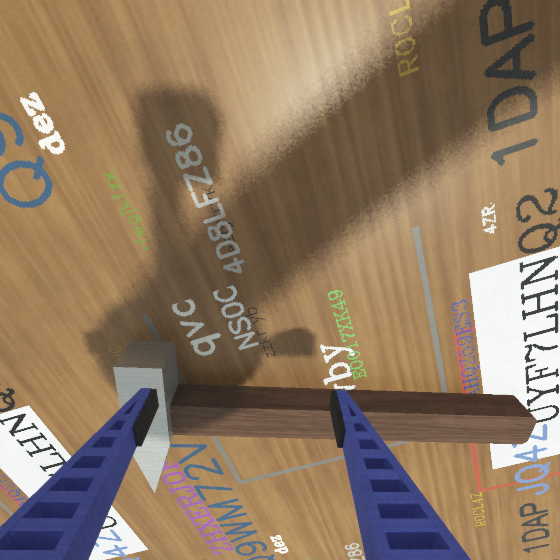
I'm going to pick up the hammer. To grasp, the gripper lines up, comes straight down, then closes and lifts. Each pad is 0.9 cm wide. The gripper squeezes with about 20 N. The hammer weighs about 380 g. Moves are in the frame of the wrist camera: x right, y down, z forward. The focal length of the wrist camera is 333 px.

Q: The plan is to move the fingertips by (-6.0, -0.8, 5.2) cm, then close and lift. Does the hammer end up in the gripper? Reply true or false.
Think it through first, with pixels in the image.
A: Open fingertips: (85, 349) and (209, 351)
Their height above the table: 0.4 cm
Way in: clear.
The fingers overlap it by 2.0 cm from their tips.
Width at the pads: 2.3 cm
Once gripped, the pads press on it head-on.
Weight: about 380 g
Center of mass: (179, 408), 3.9 cm horizontally from the middle of where it's gripped
The pads can hold that.
Answer: true

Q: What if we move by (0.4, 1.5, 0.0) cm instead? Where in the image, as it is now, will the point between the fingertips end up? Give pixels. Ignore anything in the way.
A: (255, 434)

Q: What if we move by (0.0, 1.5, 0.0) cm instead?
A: (244, 434)
